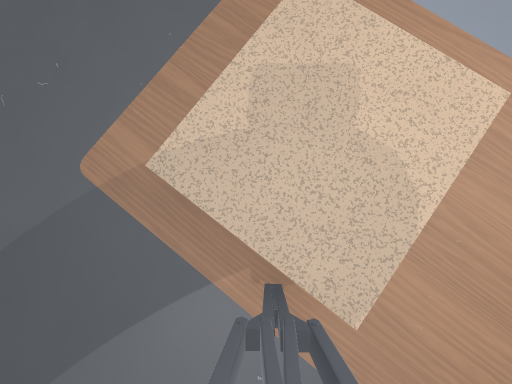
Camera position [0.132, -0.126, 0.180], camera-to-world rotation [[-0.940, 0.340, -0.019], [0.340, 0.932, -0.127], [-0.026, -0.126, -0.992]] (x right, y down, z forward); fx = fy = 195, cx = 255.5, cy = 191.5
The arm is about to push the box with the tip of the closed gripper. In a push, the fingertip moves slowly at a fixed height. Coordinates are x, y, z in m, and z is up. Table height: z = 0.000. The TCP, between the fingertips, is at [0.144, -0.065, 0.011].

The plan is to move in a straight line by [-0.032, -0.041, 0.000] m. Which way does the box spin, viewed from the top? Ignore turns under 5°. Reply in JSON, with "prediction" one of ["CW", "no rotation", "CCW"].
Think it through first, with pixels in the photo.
The push goes from [272, 291] to [291, 230].
In the photo, it goes mostly up.
The center of mass is at [319, 140]. Projected to the push's height, it's at [316, 144].
The push's line passes through the center of mass.
Pushing up, through the center of mass, slides it with almost no turn.
Answer: {"prediction": "no rotation"}

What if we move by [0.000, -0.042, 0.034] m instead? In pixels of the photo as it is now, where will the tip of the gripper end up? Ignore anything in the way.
[253, 248]

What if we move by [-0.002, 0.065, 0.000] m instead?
[304, 374]
